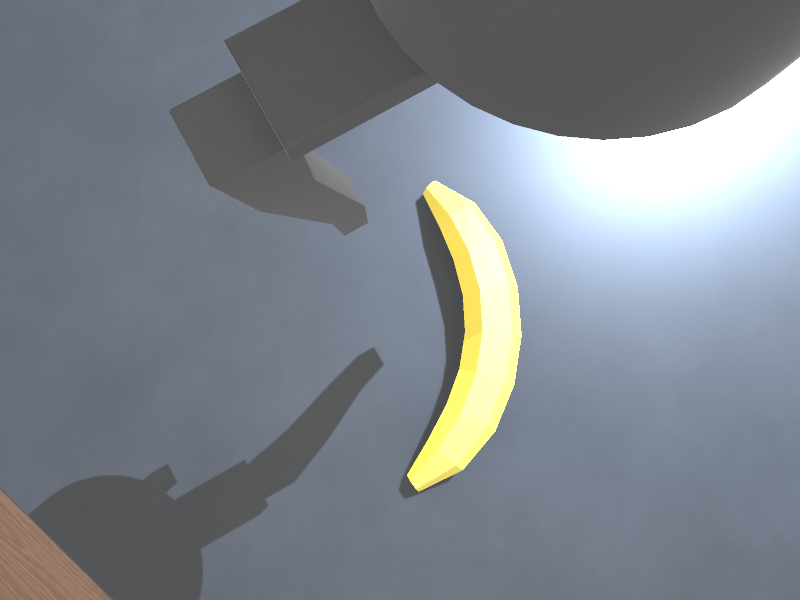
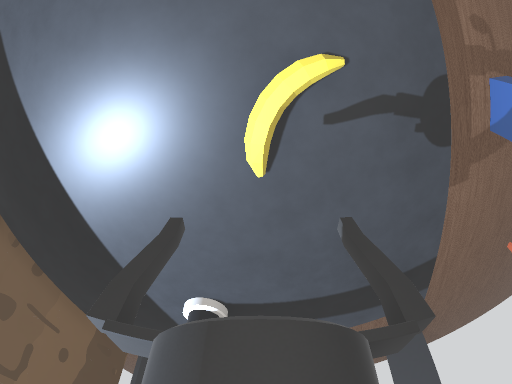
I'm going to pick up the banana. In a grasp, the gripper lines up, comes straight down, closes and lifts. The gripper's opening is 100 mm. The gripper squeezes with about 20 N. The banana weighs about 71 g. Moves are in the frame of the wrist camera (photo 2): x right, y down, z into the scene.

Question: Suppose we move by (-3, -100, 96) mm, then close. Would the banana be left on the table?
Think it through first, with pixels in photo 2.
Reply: Open fingertips: (210, 118) and (303, 117)
Their height above the table: 8 mm
Way in: clear.
The fingers overlap it by 18 mm from their tips.
Width at the pads: 35 mm
Once gripped, the pads press on it about 10° from head-on.
Weight: about 71 g
Center of mass: (279, 106), 23 mm horizontally from the middle of where it's gripped
The pads can hold that.
Answer: No.
